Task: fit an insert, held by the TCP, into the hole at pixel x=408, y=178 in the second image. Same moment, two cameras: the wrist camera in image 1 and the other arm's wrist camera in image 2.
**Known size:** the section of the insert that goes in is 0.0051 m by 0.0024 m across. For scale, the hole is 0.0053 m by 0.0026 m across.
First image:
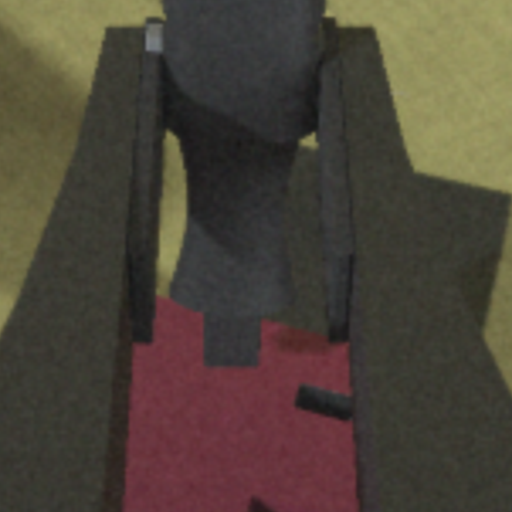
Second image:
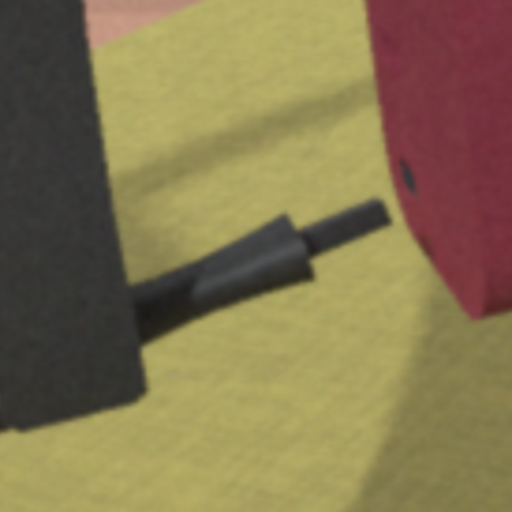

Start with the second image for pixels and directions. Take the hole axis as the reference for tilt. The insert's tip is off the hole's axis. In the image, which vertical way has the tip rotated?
Up
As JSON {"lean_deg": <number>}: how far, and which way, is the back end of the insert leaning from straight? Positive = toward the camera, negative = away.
{"lean_deg": -3}
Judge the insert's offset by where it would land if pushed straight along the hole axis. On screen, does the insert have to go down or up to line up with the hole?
Up
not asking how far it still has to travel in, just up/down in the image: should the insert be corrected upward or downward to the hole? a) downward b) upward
b
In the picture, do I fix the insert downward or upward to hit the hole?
Fix it upward in the picture.
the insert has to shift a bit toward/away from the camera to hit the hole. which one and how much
away, 8.5 mm
